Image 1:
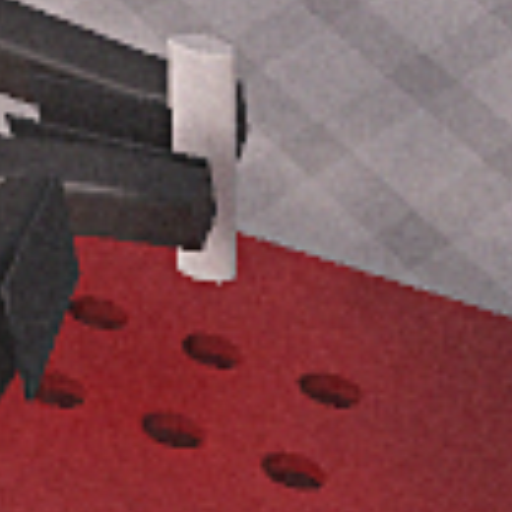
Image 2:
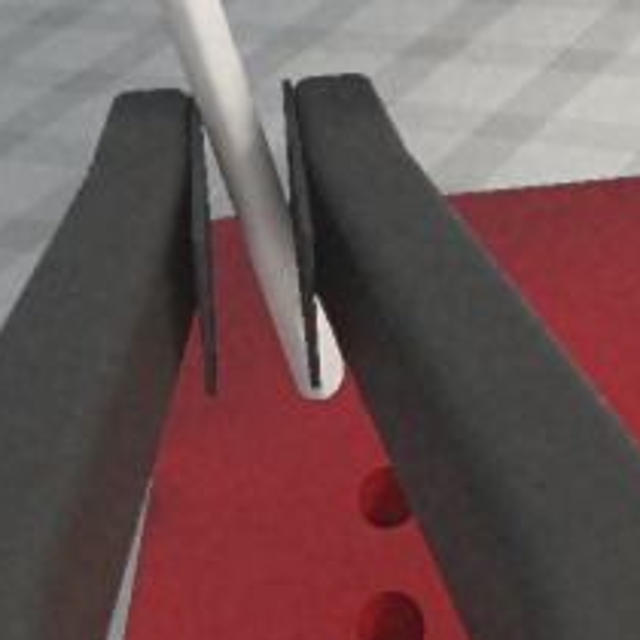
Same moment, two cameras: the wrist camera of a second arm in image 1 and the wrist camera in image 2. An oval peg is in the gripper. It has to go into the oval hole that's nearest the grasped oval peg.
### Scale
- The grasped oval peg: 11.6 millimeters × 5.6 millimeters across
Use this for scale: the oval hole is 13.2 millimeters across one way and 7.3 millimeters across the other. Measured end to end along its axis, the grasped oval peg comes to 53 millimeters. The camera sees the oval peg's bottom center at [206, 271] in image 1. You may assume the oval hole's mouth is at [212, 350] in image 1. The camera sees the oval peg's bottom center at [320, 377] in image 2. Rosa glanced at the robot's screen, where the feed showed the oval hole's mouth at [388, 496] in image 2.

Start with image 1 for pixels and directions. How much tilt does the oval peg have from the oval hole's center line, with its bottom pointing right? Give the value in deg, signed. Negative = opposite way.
-5
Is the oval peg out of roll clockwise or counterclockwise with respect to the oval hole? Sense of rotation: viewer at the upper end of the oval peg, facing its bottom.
Counterclockwise
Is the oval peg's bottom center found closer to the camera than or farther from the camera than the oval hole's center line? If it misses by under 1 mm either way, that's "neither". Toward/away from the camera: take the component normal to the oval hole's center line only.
Farther
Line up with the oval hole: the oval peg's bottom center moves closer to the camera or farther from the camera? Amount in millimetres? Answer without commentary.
6 mm closer
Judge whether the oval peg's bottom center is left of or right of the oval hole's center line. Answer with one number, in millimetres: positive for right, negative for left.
1
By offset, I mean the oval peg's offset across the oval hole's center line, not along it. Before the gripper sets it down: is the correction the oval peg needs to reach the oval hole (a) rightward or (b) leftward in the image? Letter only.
b
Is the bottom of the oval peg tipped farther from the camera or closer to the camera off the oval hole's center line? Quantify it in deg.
9° closer
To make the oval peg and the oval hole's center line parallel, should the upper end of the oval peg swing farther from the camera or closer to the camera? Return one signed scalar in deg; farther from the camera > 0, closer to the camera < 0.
-9
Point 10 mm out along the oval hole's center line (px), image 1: [209, 323]
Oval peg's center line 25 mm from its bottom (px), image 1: [204, 172]
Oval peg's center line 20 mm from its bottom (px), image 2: [267, 224]
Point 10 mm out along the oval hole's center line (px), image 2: [379, 424]
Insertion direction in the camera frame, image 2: [0.15, 0.86, 0.48]
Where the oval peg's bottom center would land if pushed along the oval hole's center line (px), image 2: [338, 512]
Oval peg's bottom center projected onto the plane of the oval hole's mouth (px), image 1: [213, 324]
